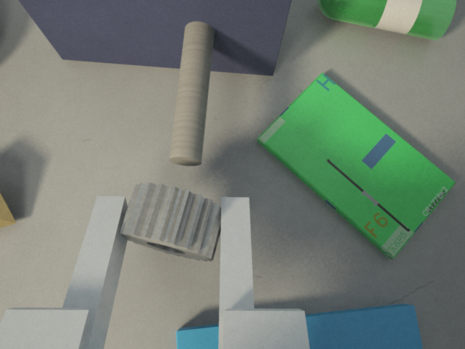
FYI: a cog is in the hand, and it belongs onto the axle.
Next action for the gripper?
Tilt the cog's rear end 10° right and 3° away from the camera, pivoting on its leading end. Shift the cog 1 mm away from the camera. Then push it straight on.
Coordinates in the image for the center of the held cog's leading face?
(180, 200)
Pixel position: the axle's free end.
(185, 161)
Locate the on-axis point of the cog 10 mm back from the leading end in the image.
(170, 233)
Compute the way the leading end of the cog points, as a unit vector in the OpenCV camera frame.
[0.24, -0.92, 0.32]
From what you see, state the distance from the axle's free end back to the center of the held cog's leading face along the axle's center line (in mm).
12 mm
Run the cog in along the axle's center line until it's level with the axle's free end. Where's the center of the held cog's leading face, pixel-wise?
(184, 160)
